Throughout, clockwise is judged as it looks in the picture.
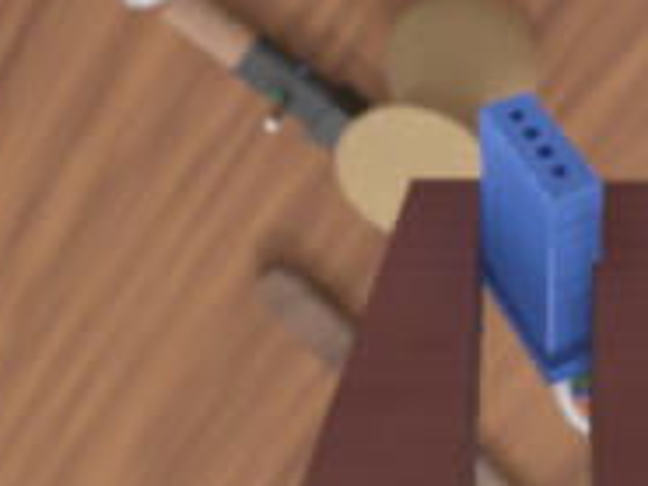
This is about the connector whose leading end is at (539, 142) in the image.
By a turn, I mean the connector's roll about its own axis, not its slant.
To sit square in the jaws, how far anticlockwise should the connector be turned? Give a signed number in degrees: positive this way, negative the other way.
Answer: -28
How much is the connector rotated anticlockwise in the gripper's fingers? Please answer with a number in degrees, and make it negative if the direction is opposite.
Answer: 28
